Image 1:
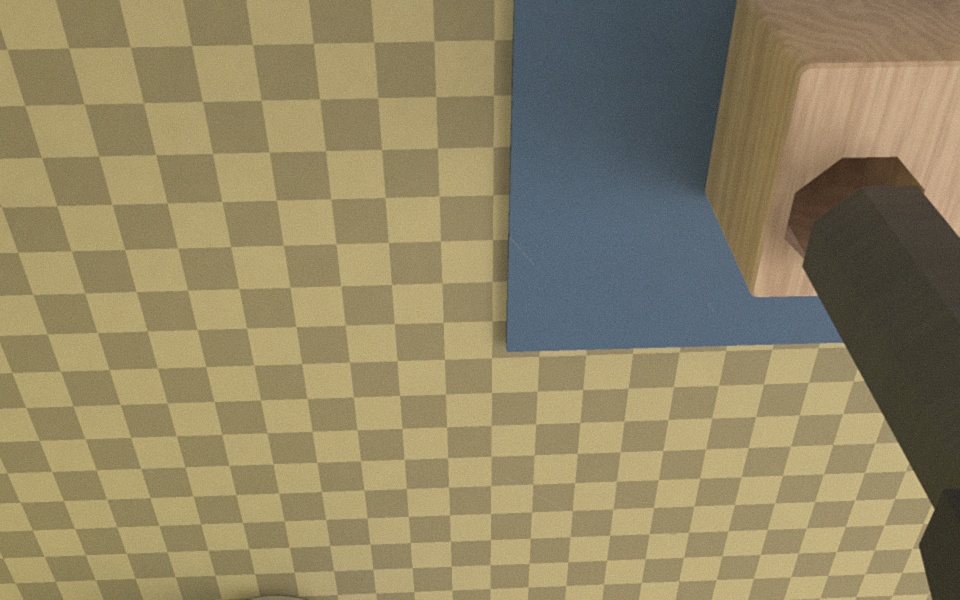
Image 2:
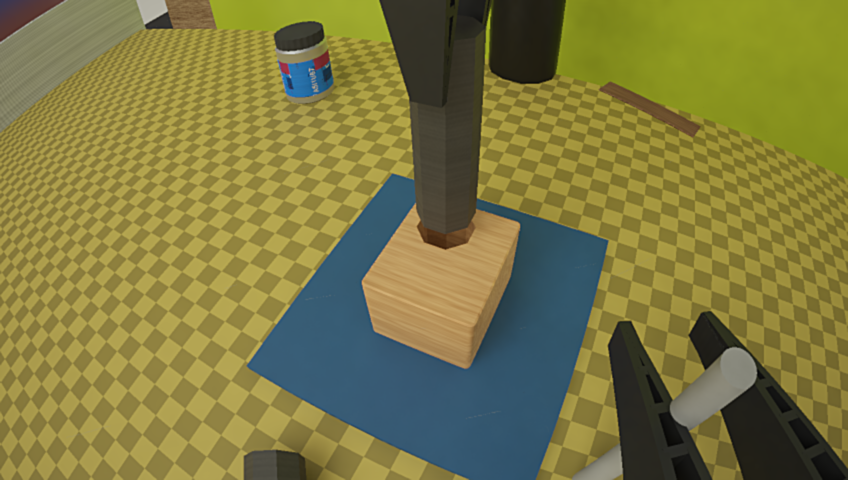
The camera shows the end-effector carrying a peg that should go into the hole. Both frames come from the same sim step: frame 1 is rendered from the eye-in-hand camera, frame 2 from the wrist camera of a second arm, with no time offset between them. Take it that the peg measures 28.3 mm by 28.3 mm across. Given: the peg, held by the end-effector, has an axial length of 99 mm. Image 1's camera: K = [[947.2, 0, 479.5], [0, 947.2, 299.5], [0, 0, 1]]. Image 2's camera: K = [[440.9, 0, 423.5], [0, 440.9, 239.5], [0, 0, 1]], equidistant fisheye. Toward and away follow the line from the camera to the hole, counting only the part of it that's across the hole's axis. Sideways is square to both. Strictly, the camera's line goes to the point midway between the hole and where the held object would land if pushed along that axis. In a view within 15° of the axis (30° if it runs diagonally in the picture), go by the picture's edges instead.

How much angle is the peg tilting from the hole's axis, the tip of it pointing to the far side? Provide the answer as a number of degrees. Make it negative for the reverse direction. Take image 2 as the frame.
0
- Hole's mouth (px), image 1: (853,214)
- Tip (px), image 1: (872,242)
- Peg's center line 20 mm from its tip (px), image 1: (909,298)
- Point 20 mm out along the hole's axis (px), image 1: (887,265)
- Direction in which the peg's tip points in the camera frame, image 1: [-0.04, -0.61, 0.79]
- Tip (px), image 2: (446,211)
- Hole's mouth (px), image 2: (446,226)
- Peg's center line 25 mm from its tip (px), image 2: (446,174)
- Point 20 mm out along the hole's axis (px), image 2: (446,199)
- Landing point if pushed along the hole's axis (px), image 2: (446,226)
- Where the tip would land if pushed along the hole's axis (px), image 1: (853,214)
